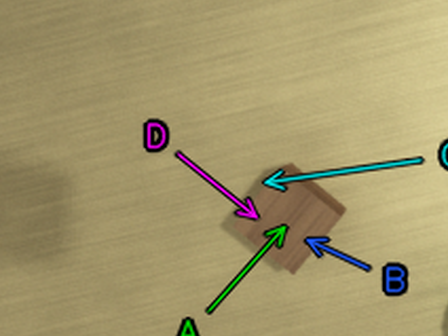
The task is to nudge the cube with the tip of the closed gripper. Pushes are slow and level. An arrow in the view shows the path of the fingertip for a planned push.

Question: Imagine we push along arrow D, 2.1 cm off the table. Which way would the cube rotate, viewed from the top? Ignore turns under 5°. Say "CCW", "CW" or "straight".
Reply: CCW
